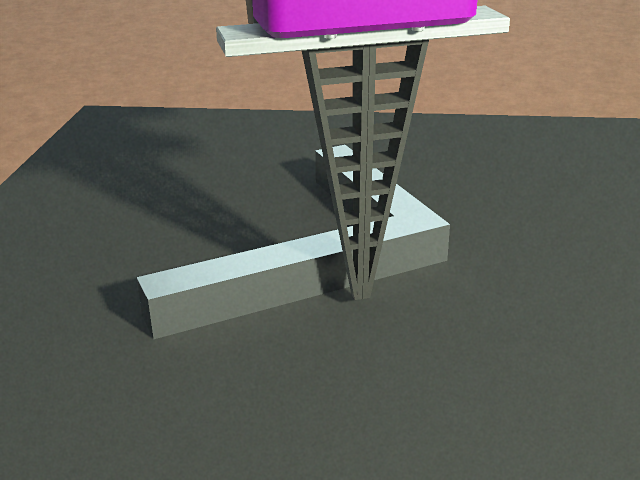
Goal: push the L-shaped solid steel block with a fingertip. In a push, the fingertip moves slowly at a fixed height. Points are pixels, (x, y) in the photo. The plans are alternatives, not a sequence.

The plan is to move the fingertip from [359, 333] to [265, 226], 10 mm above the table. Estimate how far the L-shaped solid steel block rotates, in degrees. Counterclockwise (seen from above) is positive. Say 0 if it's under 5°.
-30

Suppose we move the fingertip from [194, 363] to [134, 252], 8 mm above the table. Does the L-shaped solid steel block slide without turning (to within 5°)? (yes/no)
no

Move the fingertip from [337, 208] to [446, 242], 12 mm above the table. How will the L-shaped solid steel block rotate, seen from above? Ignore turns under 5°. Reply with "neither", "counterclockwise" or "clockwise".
clockwise
